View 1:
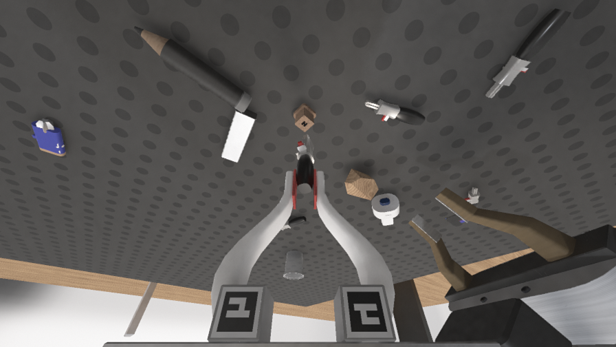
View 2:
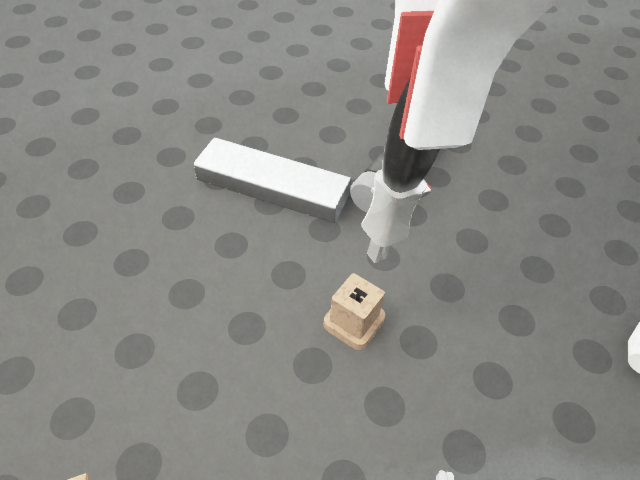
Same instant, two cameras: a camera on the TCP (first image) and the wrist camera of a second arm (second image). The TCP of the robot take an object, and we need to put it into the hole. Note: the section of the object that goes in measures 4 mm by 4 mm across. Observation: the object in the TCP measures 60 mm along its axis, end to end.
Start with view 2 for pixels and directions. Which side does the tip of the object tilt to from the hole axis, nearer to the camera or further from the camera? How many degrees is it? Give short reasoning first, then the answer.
If it were straight, the object would be seen about 38° from end-on
It's seen about 41° from end-on
Its tail end leans 41 - 38 = 3° further from the camera, so its tip points nearer to the camera
Answer: Nearer, 3°
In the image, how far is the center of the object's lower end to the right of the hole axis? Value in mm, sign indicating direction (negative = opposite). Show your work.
Tip at (375, 257), hole at (358, 295)
Gap along the axis ≈ 22.3 mm
Pushed straight in, it lands at (367, 299)
Its miss has a component of 9.7 px to the right
Scale that way ≈ 3.09 px/mm
Offset = 9.7 / 3.09 = 3.1 mm
Answer: 3.1
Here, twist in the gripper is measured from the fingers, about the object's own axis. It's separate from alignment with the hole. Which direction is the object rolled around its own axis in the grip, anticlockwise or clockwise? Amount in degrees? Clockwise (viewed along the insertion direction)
Anticlockwise, 24°
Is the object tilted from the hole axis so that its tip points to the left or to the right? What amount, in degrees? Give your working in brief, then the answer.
Tip at (375, 257)
30 mm back along its center line: (400, 182)
If it were straight, that would be at (390, 183)
The difference has a component of 9.8 px to the right
At about 4.08 px/mm, that's 9.8 / 4.08 = 2.4 mm
Its tail end leans asin(2.4 / 30) = 5° that way, so its tip points to the left
Answer: Left, 5°
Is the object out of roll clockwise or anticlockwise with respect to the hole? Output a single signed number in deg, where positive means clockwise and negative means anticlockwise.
23
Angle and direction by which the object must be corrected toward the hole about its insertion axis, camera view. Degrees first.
23° counterclockwise
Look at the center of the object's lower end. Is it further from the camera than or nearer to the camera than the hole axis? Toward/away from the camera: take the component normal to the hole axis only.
Nearer
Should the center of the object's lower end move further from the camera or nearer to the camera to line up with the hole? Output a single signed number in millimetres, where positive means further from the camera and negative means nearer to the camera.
0.9
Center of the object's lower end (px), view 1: (306, 136)
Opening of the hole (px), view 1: (304, 123)
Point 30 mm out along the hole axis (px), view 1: (303, 144)
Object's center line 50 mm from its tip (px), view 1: (305, 177)
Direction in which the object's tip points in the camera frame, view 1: [0.01, -0.68, 0.74]
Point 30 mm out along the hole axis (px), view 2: (368, 236)
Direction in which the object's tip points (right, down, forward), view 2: [-0.12, 0.64, 0.76]
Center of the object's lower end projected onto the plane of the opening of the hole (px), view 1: (306, 121)
